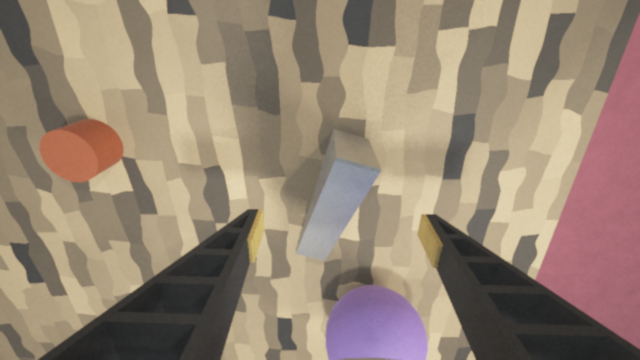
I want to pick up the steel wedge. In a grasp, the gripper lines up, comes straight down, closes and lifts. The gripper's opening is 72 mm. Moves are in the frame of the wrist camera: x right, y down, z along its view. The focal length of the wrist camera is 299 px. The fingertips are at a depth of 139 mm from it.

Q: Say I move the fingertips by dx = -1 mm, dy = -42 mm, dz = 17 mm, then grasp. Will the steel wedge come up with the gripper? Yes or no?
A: No

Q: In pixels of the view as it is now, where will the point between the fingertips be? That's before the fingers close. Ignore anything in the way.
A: (338, 136)

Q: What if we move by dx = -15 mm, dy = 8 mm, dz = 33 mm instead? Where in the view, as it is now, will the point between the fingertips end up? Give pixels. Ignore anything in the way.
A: (310, 228)

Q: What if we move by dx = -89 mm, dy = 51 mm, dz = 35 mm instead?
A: (183, 301)

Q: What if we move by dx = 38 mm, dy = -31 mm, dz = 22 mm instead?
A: (408, 158)

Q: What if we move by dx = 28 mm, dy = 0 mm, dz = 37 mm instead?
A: (384, 213)

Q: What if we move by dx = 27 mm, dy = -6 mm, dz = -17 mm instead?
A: (411, 214)

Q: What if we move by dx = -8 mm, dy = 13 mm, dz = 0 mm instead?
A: (323, 249)

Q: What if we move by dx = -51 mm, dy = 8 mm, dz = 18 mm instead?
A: (241, 232)
